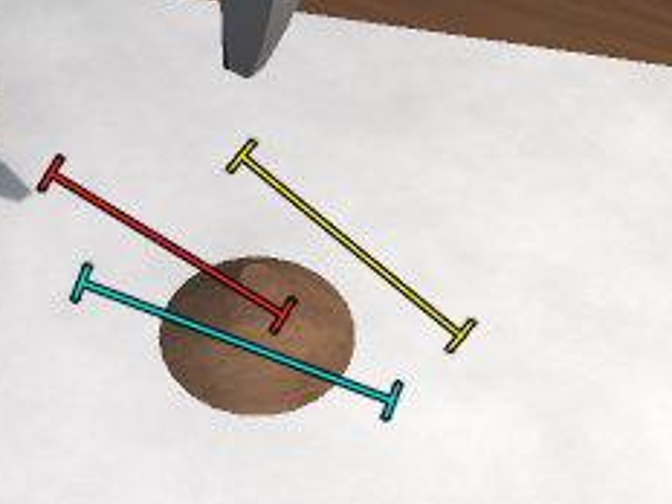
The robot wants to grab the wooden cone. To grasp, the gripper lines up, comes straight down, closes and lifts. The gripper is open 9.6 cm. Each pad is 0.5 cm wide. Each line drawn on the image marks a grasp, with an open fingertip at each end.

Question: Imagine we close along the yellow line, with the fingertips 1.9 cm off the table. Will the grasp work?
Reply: No.
